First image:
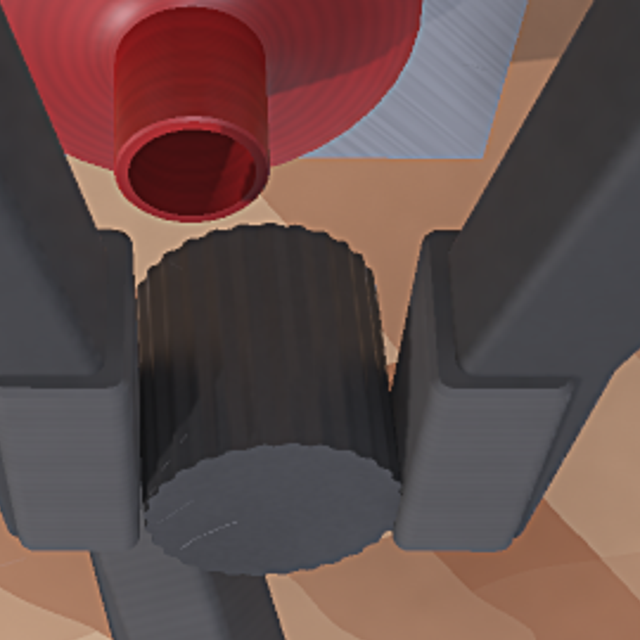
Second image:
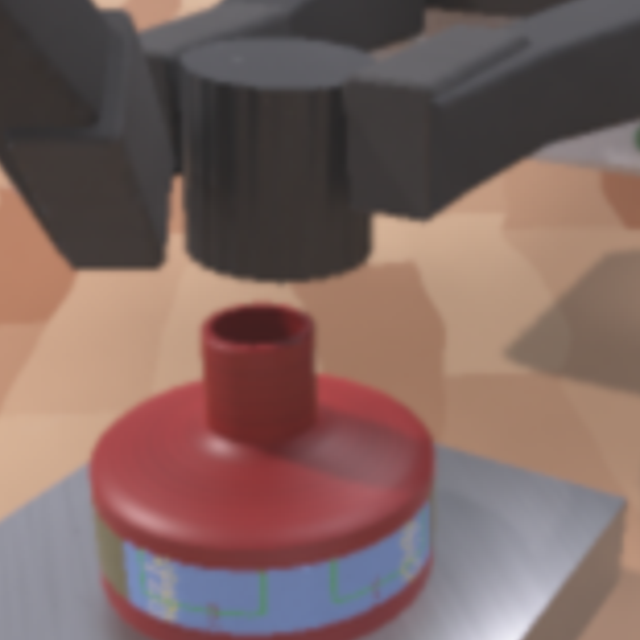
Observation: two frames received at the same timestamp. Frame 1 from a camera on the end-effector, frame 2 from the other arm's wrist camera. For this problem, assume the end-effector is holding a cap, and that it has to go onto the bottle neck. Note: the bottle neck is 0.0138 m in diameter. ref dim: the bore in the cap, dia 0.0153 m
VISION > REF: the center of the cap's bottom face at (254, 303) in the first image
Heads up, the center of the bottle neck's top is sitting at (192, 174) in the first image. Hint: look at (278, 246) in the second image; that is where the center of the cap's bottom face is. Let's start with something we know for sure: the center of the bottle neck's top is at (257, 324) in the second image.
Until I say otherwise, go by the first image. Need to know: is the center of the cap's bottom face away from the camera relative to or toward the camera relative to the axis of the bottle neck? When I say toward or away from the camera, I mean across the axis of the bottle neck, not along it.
Away

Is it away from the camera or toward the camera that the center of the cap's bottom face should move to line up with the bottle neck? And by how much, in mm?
Toward, 2.8 mm

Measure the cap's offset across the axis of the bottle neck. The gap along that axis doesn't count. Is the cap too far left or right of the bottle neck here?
right

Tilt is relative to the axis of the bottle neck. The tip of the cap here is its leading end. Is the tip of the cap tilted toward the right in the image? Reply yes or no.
no

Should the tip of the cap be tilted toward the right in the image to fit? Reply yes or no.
yes

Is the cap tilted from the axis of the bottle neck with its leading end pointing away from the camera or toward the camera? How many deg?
Away, 1.3 deg
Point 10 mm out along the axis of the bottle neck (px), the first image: (194, 266)
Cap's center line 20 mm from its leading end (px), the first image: (272, 503)
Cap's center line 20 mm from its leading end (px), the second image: (281, 71)
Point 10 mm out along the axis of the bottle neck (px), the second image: (253, 247)
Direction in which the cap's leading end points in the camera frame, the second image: [-0.05, 0.90, 0.44]
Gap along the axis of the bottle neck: 12.0 mm
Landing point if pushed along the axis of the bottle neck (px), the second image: (282, 342)
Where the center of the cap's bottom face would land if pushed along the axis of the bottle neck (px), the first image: (250, 193)
